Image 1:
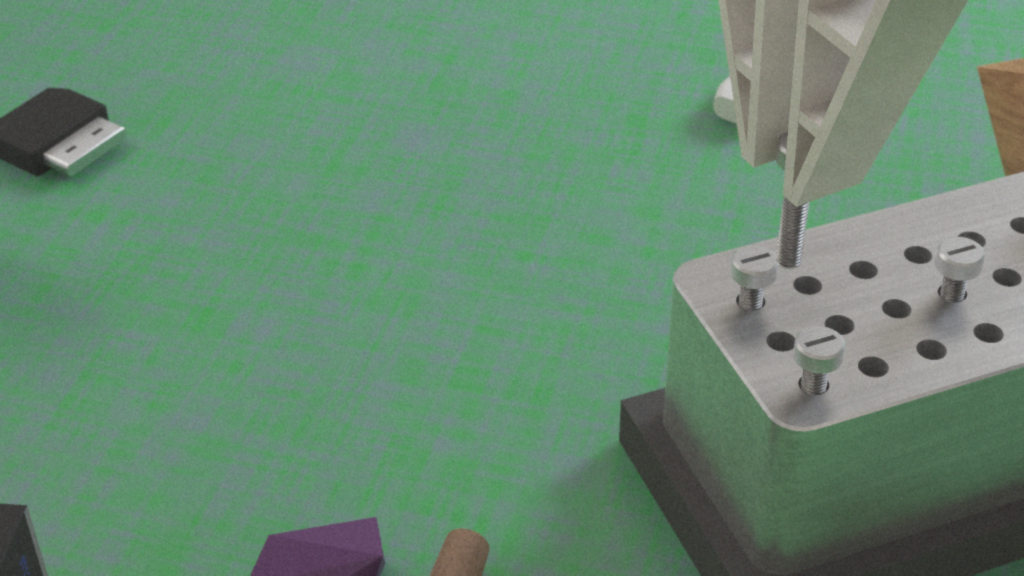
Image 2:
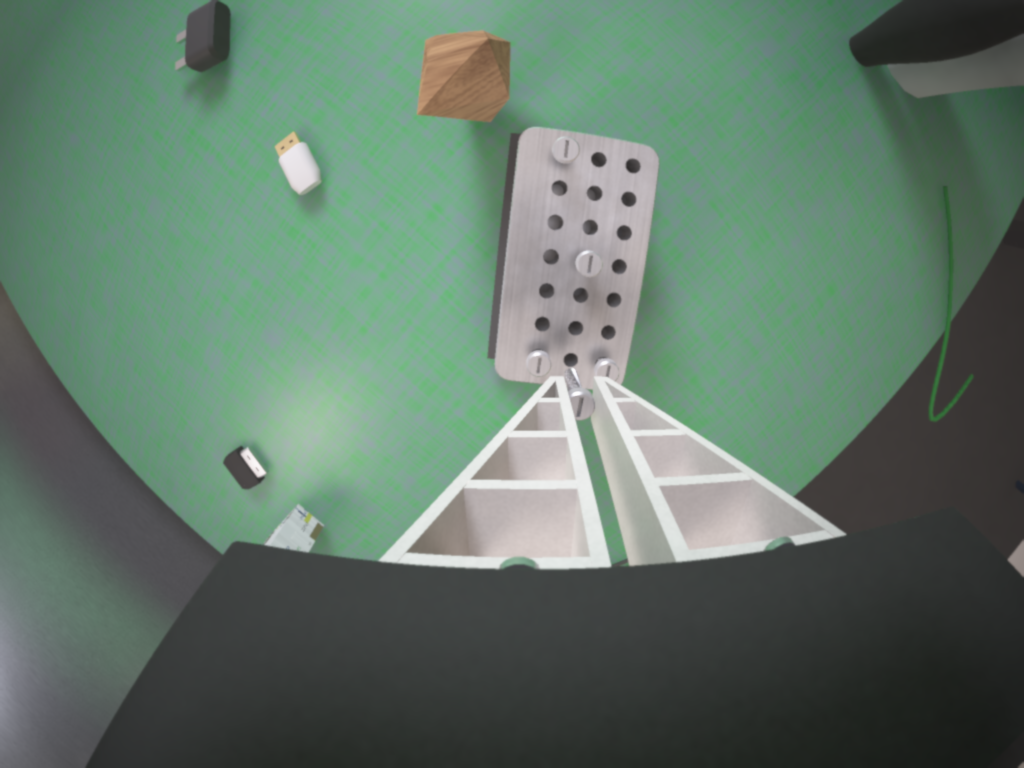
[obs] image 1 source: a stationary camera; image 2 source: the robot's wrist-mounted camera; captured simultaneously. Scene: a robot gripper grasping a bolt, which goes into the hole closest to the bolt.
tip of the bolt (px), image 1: (788, 261)
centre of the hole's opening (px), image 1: (781, 341)
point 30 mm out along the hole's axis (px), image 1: (796, 225)
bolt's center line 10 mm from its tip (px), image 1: (793, 221)
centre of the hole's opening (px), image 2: (570, 360)
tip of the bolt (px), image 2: (570, 374)
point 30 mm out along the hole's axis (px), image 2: (579, 387)
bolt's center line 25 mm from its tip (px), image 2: (578, 402)
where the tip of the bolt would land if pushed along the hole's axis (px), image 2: (565, 357)
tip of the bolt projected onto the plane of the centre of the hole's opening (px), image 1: (779, 334)
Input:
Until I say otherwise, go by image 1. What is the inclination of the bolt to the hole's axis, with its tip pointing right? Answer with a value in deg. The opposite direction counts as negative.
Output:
0
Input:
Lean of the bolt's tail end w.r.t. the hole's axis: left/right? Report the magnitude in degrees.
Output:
0°
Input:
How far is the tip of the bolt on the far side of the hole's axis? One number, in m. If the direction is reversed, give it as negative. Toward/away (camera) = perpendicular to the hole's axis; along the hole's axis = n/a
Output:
0.002
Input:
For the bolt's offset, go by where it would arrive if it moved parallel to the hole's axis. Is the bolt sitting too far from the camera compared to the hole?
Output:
Yes
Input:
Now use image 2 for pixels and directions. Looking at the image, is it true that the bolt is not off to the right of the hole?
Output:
Yes
